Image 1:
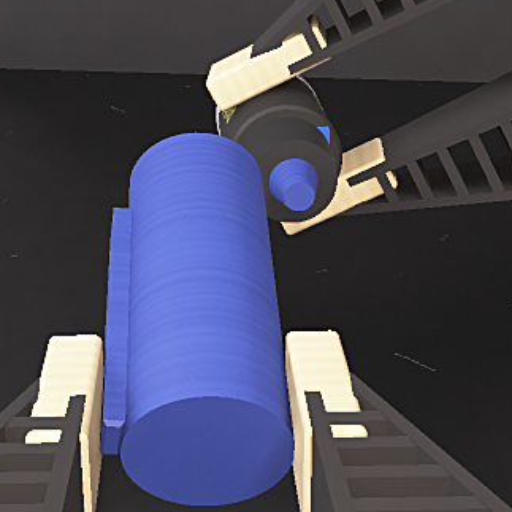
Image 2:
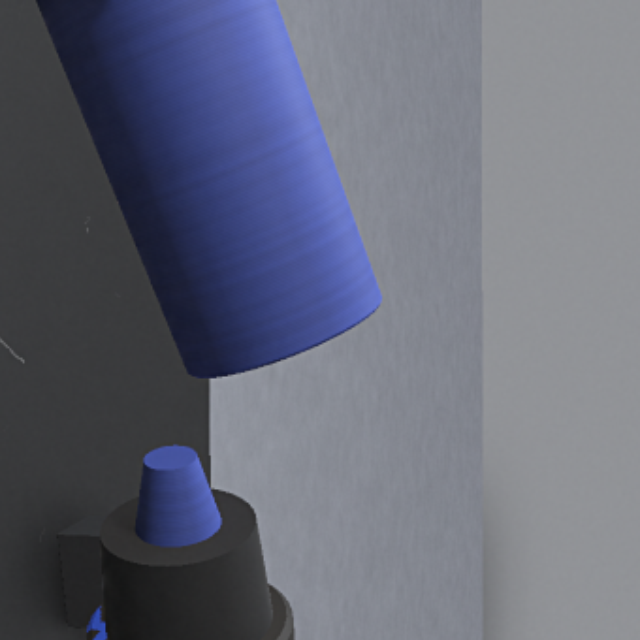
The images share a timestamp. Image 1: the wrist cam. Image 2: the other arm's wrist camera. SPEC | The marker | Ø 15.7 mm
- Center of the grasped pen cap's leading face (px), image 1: (195, 185)
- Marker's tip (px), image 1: (299, 196)
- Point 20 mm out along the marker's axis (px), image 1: (319, 248)
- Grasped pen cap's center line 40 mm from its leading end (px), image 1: (205, 400)
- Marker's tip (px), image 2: (170, 457)
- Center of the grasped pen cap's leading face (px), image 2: (284, 335)
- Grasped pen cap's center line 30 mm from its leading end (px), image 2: (164, 22)
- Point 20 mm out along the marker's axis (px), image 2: (144, 235)
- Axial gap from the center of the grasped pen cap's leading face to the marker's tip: 5.5 mm
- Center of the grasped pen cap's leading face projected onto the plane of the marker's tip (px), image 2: (287, 389)
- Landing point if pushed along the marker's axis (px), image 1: (194, 172)
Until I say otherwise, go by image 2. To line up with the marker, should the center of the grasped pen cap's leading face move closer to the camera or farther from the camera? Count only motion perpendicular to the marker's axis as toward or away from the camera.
Closer
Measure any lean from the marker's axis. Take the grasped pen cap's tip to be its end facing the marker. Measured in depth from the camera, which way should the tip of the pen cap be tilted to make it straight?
Away from the camera
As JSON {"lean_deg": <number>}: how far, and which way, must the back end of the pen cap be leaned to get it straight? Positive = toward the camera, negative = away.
{"lean_deg": 10}
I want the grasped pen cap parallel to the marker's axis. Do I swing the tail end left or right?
Right
